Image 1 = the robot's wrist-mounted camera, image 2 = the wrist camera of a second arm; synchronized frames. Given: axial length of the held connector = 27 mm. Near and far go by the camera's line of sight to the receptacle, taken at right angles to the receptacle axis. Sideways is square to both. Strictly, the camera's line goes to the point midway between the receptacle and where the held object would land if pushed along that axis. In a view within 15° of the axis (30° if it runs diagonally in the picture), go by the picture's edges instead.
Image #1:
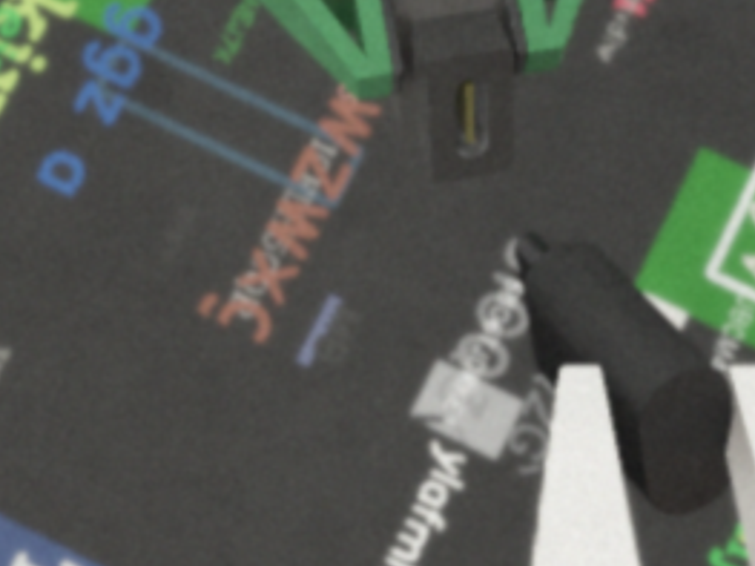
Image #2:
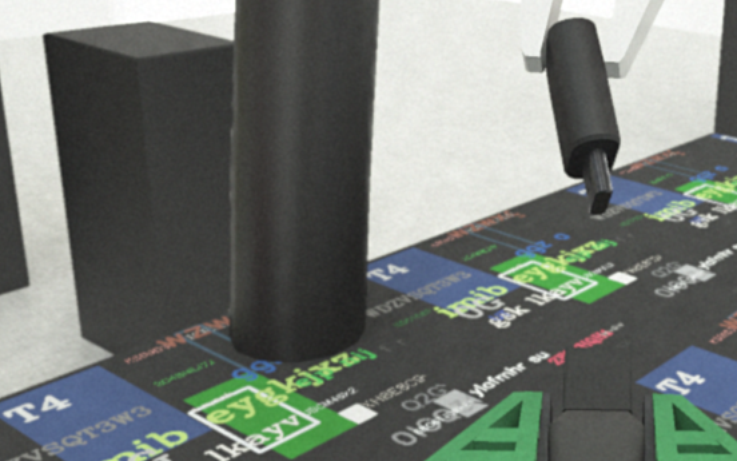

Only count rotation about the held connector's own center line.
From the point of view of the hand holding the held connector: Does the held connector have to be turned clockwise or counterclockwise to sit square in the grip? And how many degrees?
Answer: clockwise, 14°
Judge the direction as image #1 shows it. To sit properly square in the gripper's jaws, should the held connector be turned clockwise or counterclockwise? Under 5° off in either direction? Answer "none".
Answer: clockwise
